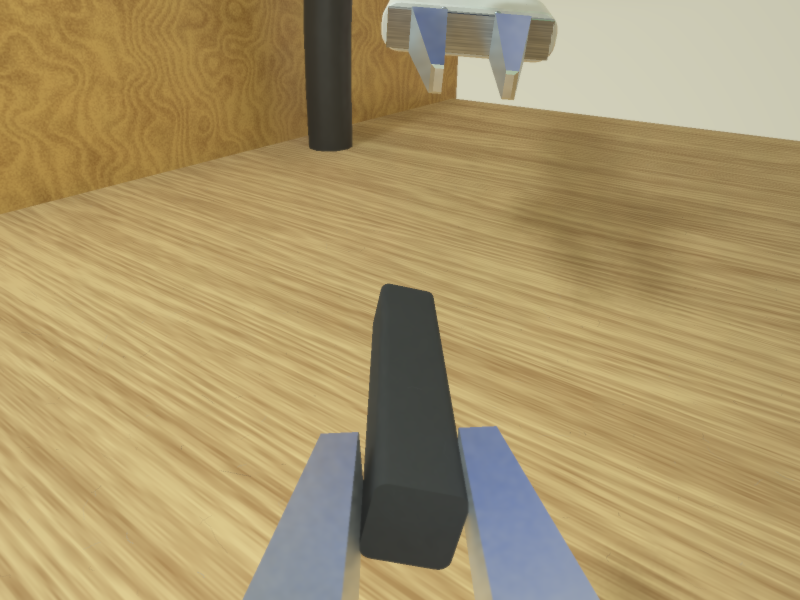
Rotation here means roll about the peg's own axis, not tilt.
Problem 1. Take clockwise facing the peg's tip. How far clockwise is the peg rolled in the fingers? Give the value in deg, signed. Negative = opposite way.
-15
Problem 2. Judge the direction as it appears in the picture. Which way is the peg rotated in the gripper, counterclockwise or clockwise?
clockwise
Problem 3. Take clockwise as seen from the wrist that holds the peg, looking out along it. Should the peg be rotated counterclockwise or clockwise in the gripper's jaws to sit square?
counterclockwise
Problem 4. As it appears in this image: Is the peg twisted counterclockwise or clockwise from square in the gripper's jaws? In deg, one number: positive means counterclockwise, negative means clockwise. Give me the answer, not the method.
-15
